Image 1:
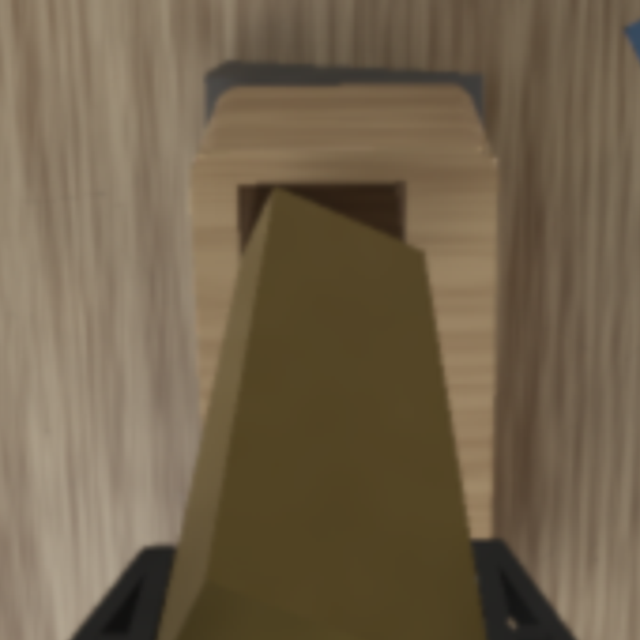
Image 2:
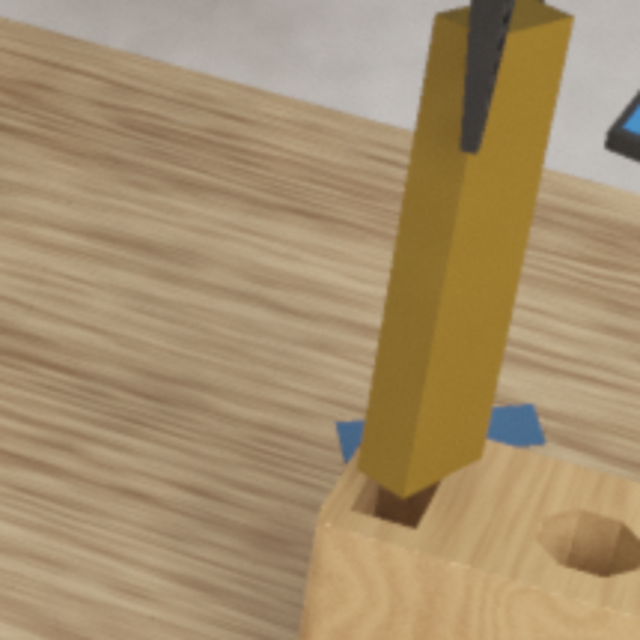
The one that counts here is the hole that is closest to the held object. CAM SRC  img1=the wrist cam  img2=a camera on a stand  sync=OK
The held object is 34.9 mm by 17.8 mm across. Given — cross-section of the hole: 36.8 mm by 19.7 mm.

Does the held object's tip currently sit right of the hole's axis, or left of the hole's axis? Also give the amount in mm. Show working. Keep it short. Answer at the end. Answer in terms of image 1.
Tip at x=332, y=255, hole at x=322, y=225
Gap along the axis ≈ 7.9 mm
Pushed straight in, it lands at x=333, y=241
Its miss has a component of 11.4 px right
Scale that way ≈ 4.58 px/mm
Offset = 11.4 / 4.58 = 2.5 mm
So: right, 2.5 mm

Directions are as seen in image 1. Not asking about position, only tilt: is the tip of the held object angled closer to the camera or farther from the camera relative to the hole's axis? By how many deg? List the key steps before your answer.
If it were straight, the held object would be seen about 21° from end-on
It's seen about 21° from end-on
Its back end leans 21 - 21 = 0°
So: 0 deg

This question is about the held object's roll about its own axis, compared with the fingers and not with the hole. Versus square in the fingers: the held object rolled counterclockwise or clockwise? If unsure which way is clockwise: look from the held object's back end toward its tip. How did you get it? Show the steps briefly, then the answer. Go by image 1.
Across its tip, its midline runs from x=257, y=222 to x=406, y=286
Square in the fingers, that would run from x=250, y=256 to x=414, y=253
So it's rolled about 25° clockwise
So: clockwise

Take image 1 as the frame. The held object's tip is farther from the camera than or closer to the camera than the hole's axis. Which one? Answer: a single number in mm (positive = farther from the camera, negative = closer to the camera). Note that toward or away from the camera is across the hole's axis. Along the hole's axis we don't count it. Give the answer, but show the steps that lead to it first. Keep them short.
Image 1: tip at x=332, y=255, hole at x=322, y=225
Image 2: tip at x=420, y=463, hole at x=401, y=486
Let g be the gap along the axis, d the offset away from image 1's camera, and s the offset to the right in image 1
s ≈ 2.5 mm
In image 1 it looks 6.1 mm out along the axis: 0.34 g + 0.94 d - 0.01 s = 6.1
In image 2 it looks 7.5 mm out along the axis: 0.84 g - 0.13 d + 0.53 s = 7.5
Solving: g = 7.9 mm, d = 3.7 mm
So: 3.7

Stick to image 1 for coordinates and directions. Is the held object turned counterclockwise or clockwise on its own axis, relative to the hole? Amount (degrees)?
clockwise, 25 deg

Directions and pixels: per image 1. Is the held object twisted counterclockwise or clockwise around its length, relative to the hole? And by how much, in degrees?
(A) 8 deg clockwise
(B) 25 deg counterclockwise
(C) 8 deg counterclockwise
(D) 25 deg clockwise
D
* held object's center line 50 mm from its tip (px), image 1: x=329, y=359
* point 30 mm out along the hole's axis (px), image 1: x=319, y=278
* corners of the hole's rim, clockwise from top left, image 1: x=236, y=183, x=406, y=181, x=406, y=266, x=239, y=269
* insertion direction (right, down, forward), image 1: [-0.02, -0.26, 0.97]
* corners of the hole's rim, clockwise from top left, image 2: x=386, y=446, x=449, y=464, x=416, y=529, x=349, y=510
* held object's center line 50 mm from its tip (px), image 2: x=449, y=310
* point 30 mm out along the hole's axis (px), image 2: x=417, y=397
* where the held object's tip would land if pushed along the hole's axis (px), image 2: x=415, y=486
